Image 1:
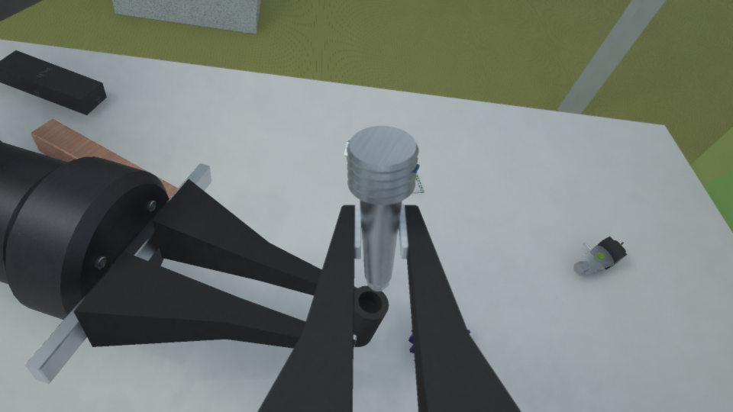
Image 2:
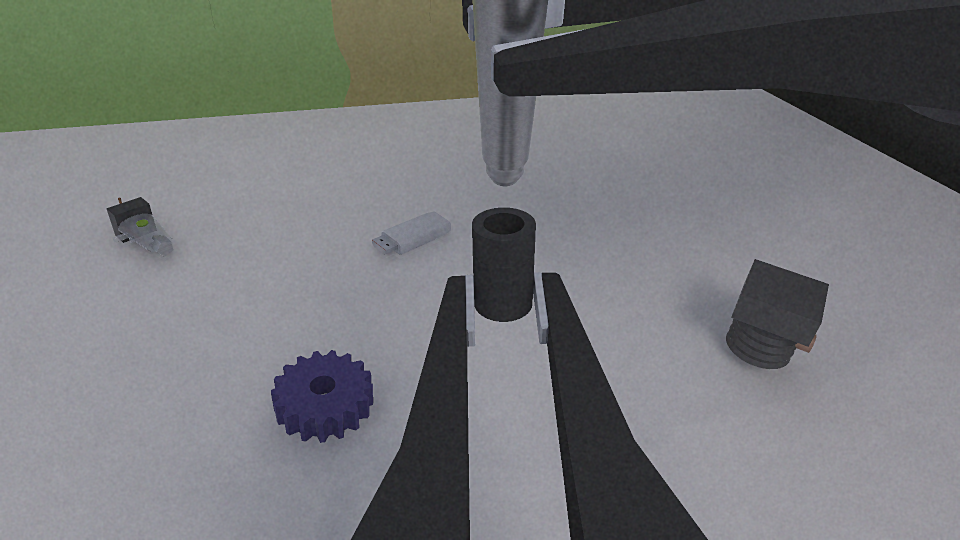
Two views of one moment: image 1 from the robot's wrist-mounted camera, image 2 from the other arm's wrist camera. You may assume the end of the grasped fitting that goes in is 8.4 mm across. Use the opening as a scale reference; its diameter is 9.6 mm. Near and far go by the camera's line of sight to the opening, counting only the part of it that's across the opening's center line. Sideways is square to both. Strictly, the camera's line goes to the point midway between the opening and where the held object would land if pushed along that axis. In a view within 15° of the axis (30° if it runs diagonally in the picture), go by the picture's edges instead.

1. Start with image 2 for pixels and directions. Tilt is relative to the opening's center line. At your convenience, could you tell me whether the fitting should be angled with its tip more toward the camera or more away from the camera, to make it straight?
Toward

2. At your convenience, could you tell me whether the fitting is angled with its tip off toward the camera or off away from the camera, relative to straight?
Away

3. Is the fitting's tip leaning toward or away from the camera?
It's leaning away from the camera.
